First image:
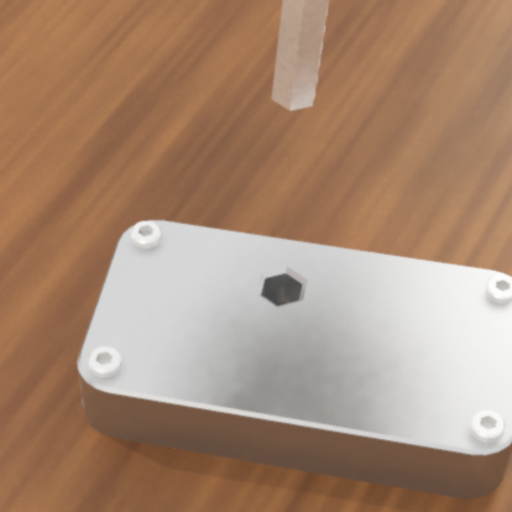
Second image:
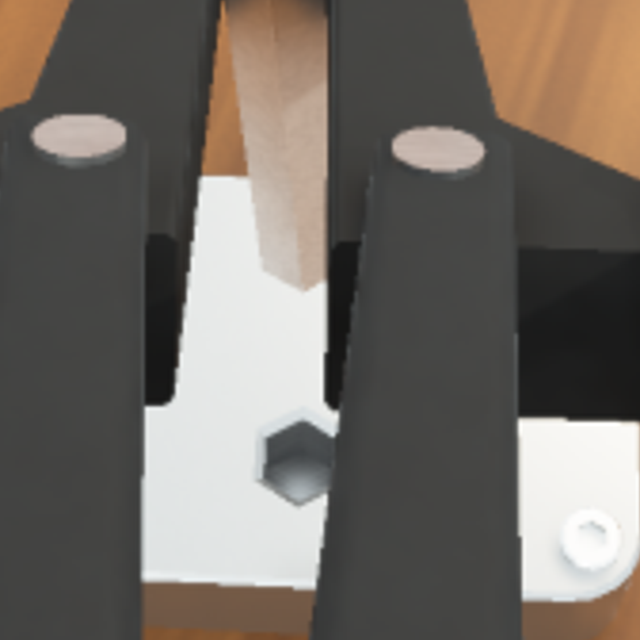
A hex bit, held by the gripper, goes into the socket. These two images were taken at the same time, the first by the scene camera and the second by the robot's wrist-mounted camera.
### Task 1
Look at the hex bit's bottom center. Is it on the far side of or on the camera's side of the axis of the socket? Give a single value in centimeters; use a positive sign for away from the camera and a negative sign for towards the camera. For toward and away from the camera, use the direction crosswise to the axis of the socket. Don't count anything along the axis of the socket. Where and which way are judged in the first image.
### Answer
0.07

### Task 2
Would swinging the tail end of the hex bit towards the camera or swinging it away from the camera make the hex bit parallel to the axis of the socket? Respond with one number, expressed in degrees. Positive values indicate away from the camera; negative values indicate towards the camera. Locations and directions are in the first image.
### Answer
1

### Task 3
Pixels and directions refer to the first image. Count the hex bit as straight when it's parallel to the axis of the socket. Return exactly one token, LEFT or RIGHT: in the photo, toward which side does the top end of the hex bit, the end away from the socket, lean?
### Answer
RIGHT

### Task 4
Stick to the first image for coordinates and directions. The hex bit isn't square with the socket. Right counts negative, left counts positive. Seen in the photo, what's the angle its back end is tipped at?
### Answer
-3°
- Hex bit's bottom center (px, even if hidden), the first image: (293, 96)
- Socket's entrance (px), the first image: (282, 286)
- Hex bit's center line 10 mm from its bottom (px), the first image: (299, 48)
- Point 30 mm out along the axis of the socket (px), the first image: (288, 171)
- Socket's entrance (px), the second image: (301, 456)
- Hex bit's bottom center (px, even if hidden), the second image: (304, 251)
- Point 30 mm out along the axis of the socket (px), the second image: (303, 326)
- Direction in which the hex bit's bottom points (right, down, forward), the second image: [0.03, 0.59, 0.81]
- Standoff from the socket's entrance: 4.60 cm
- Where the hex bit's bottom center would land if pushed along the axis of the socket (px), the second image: (300, 463)
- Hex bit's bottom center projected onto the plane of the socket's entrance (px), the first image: (282, 283)
